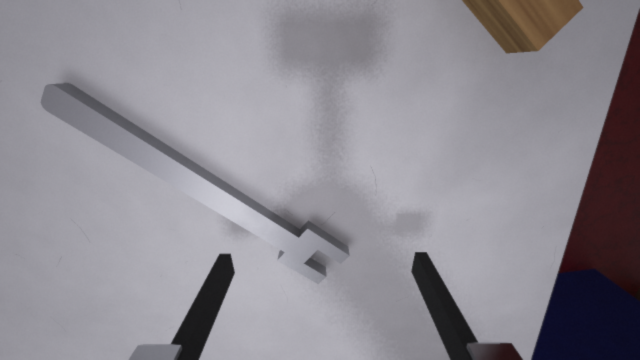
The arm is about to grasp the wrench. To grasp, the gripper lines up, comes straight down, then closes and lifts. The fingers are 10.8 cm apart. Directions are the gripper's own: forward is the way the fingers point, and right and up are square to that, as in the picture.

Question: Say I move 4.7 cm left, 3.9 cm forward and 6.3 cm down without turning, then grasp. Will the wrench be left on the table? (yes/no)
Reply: yes

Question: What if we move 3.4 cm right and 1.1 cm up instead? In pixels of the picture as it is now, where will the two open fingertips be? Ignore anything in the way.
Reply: [288, 247] and [474, 246]

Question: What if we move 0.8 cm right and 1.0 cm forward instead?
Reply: [251, 250] and [420, 249]

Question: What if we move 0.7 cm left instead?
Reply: [221, 262] and [400, 260]
